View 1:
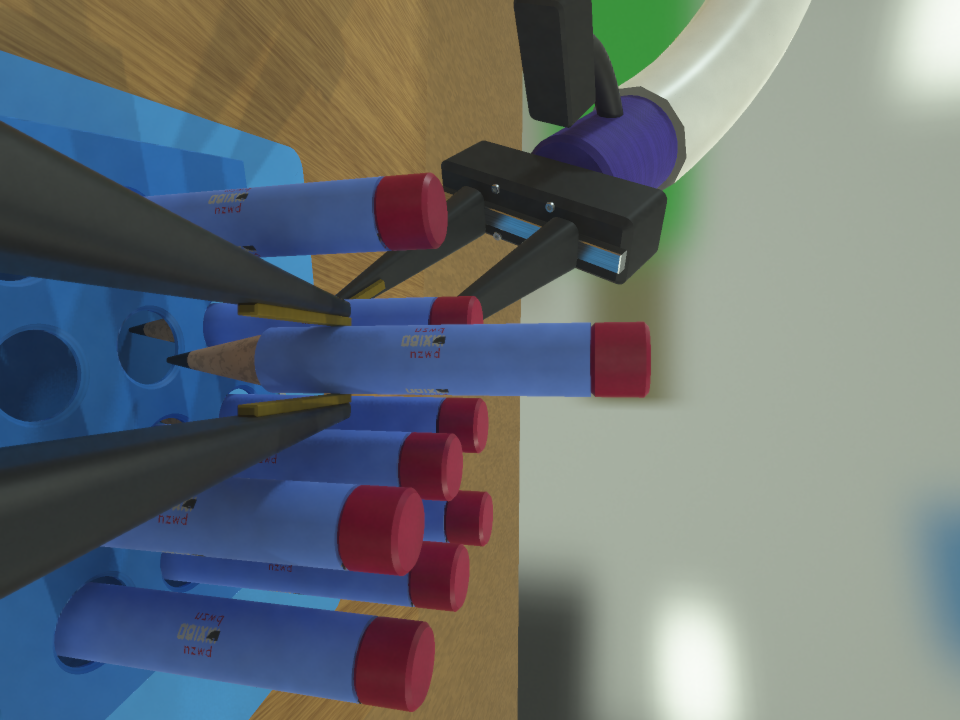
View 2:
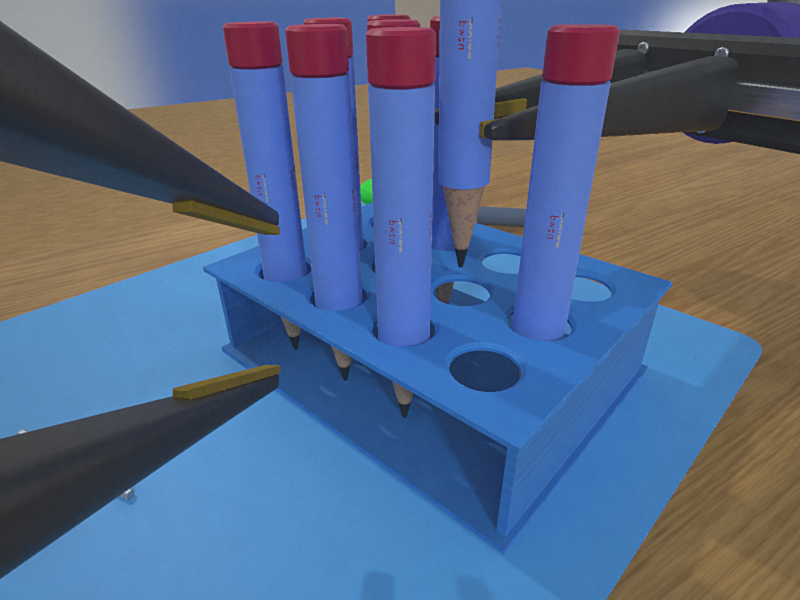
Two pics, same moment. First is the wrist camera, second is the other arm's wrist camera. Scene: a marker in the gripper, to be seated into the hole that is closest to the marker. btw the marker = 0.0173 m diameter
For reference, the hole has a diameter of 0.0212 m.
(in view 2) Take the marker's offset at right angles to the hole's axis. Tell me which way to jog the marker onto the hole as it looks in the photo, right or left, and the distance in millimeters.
Right, 0.8 millimeters
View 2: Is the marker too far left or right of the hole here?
left
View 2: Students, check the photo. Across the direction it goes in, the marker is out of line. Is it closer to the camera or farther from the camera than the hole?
Farther
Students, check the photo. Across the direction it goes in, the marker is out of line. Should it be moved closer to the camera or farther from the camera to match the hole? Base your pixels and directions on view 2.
Closer
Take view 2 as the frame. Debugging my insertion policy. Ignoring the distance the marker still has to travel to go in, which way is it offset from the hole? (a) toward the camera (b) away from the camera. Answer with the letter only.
b
